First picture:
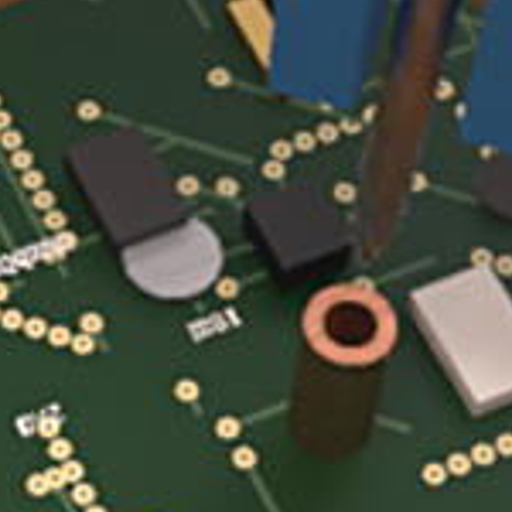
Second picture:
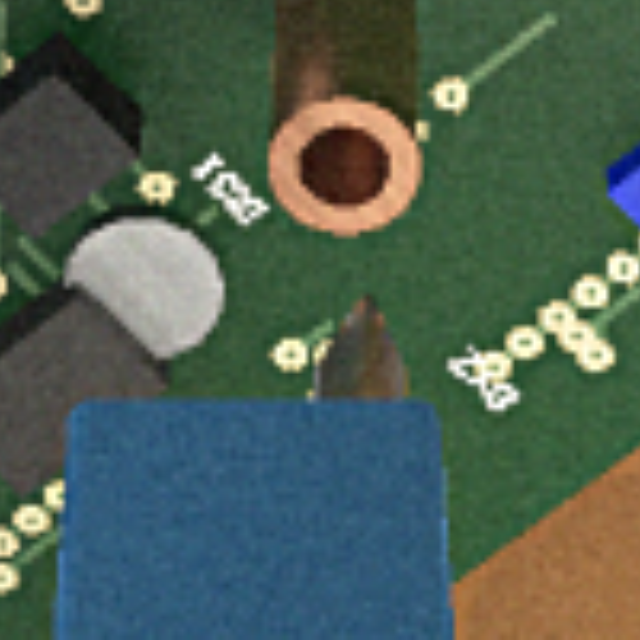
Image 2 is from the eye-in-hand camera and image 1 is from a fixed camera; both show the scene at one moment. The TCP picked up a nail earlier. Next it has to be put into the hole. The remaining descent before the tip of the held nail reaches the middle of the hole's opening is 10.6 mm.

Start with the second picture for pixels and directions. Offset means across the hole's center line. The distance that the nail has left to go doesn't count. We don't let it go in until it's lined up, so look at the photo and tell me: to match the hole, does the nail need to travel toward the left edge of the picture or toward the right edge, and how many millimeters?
Toward the left edge, 1 mm
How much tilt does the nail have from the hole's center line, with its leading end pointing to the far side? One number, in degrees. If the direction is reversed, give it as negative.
1
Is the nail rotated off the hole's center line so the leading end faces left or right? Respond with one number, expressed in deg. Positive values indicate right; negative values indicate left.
3
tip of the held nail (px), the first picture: (364,263)
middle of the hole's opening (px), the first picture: (350,324)
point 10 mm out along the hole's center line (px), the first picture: (365,255)
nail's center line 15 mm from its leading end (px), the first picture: (394,141)
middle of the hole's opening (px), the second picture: (344,166)
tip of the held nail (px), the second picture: (367,300)
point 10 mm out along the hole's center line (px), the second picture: (342,294)
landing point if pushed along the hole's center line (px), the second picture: (368,164)
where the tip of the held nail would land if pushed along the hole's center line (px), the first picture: (348,336)
